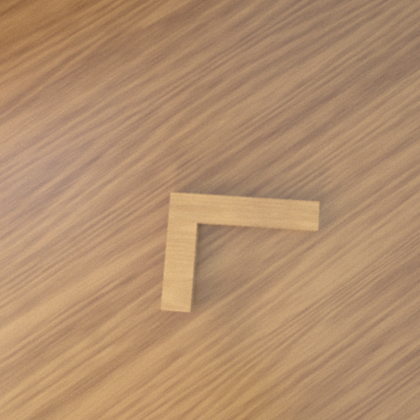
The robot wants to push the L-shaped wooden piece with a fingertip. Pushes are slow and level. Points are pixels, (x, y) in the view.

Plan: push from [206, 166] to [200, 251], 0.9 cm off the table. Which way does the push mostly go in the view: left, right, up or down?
down

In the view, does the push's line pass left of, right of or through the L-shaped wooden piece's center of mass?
Left of it

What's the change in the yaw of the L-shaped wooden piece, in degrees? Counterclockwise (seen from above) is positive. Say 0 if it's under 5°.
32
